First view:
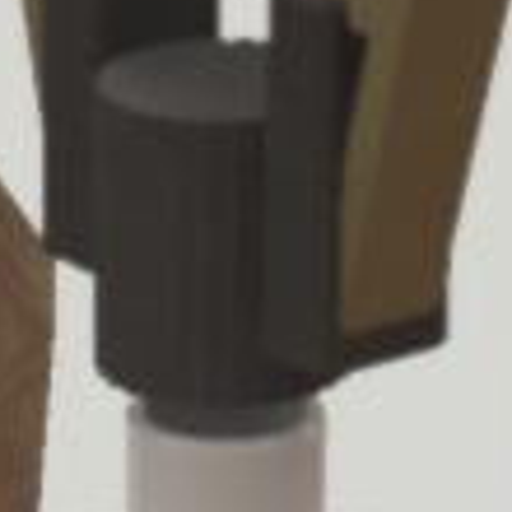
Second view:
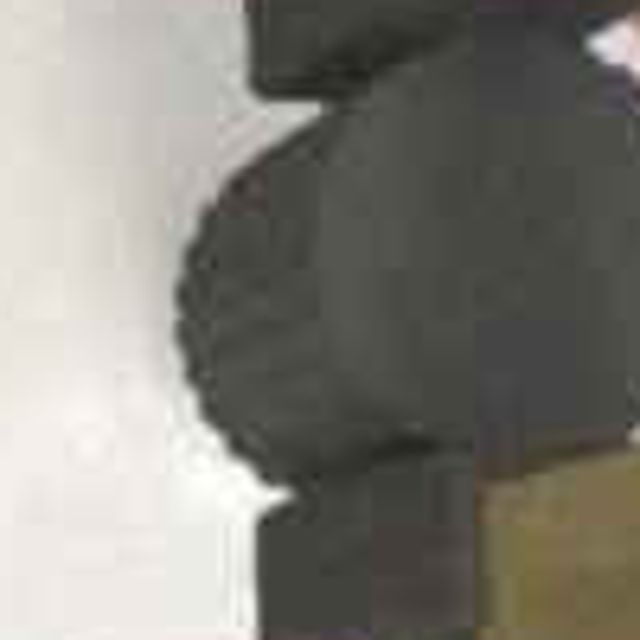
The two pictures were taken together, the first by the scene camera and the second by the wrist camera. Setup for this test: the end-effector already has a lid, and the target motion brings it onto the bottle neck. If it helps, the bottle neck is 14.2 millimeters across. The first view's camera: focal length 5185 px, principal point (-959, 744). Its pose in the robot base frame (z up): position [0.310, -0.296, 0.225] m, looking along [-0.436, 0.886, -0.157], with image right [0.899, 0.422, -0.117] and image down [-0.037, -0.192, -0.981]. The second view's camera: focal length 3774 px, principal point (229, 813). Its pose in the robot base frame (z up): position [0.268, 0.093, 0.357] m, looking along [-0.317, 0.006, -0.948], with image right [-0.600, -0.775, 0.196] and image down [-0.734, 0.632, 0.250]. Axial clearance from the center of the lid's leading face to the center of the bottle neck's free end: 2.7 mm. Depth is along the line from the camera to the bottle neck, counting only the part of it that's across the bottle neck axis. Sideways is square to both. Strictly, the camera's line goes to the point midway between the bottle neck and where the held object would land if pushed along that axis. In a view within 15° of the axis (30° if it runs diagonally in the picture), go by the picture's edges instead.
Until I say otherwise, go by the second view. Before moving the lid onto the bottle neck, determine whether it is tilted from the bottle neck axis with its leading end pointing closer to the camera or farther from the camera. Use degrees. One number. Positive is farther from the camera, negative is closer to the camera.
0
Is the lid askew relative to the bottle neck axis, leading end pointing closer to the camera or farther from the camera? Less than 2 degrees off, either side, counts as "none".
none
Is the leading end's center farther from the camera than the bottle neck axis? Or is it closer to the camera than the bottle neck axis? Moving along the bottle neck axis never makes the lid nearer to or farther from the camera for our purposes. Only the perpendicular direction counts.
closer
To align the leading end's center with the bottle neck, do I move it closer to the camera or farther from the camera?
farther
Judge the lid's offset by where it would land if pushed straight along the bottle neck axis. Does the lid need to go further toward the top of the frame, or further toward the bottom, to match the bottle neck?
Further toward the top
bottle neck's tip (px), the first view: (225, 409)
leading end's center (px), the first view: (223, 361)
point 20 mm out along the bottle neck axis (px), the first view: (229, 144)
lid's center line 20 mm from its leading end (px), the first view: (227, 96)
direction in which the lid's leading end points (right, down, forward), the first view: [0.08, 0.90, 0.43]
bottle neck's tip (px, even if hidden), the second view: (369, 286)
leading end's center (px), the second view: (360, 321)
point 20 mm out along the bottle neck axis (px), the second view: (519, 215)
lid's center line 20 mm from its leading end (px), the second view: (512, 254)
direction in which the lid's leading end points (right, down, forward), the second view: [-0.29, 0.02, 0.96]
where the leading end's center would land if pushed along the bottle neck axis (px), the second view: (342, 329)
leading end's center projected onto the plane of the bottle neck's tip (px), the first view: (223, 396)
